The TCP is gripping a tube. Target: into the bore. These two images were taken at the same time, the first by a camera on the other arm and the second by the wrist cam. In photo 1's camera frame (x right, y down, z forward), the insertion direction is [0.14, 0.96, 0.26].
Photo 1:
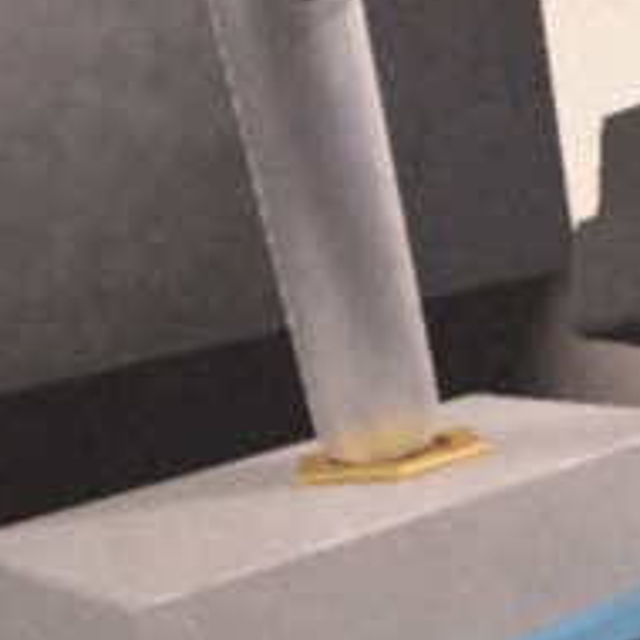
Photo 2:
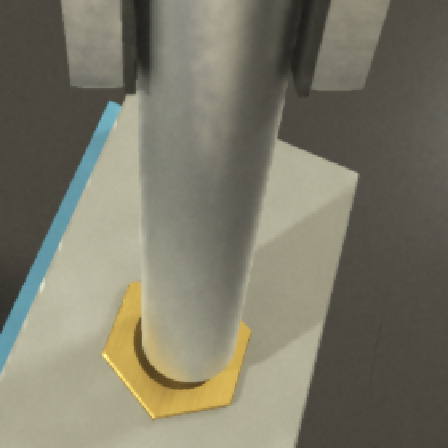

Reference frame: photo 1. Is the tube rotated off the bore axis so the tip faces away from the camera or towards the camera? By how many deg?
20° away
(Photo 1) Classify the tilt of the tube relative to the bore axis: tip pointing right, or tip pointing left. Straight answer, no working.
right
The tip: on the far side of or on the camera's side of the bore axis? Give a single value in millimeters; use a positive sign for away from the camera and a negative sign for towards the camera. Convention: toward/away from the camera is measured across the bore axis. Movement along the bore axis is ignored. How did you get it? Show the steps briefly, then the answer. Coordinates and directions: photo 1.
Photo 1: tip at (380, 428), bore at (389, 450)
Photo 2: tip at (189, 339), bore at (179, 342)
Let g be the gap along the axis, d the offset away from photo 1's camera, and s the offset to the right in photo 1
s ≈ -1.0 mm
In photo 1 it looks 4.1 mm out along the axis: 0.98 g + 0.2 d = 4.1
In photo 2 it looks 1.0 mm across the axis (down is positive): 1.0 d - 0.08 s = 1.0
Solving: g = 4.0 mm, d = 0.9 mm
Answer: 0.9
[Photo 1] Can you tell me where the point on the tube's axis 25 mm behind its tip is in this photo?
(352, 303)
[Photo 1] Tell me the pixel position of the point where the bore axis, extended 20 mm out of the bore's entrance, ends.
(370, 339)
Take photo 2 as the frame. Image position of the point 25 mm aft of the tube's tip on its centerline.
(194, 278)
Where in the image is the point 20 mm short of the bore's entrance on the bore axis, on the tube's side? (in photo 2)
(201, 322)
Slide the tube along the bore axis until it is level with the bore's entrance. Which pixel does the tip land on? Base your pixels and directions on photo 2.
(185, 342)
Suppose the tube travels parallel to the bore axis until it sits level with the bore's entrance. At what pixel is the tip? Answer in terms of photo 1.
(384, 450)
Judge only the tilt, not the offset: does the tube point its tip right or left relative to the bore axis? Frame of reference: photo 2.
right
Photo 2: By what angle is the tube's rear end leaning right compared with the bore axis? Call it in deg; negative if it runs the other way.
-11
